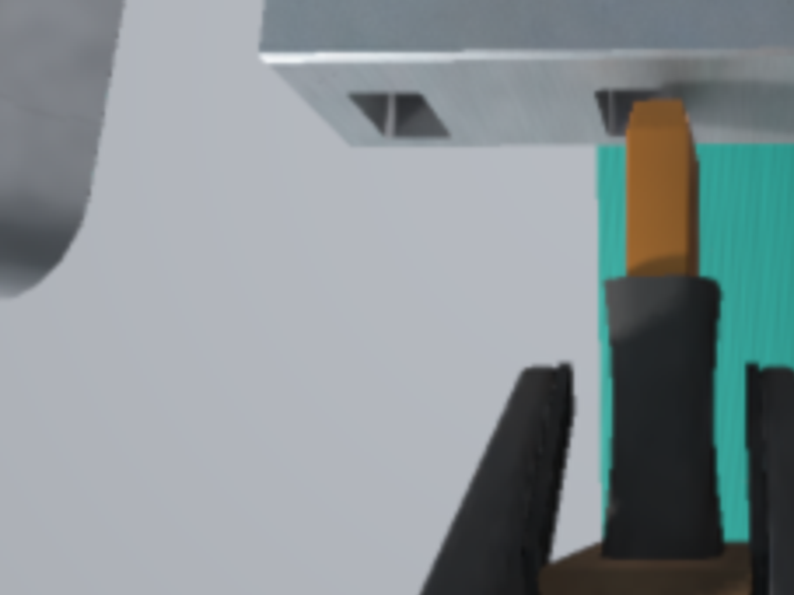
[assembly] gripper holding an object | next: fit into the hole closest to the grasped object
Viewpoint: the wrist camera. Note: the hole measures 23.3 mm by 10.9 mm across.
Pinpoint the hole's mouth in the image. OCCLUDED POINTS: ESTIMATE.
(637, 114)
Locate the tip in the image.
(664, 115)
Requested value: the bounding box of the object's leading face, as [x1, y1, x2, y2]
[635, 99, 691, 129]
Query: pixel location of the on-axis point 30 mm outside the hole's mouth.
(634, 314)
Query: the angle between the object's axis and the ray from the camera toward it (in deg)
75°
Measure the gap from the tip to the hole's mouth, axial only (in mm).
2.6 mm
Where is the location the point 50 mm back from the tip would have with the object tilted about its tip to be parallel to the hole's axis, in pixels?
(662, 477)
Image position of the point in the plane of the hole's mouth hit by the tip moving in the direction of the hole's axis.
(664, 98)
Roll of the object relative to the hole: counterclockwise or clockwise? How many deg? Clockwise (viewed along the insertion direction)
counterclockwise, 3°
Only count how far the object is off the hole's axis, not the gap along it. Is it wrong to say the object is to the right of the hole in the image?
No
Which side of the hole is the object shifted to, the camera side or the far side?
The camera side, 7.9 mm.
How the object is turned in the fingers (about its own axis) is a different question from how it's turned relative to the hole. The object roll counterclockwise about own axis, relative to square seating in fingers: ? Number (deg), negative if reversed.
3
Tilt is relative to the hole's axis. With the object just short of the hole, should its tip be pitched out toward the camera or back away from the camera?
Back away from the camera
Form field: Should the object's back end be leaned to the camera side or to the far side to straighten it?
The back end should be leaned 3° to the camera side.
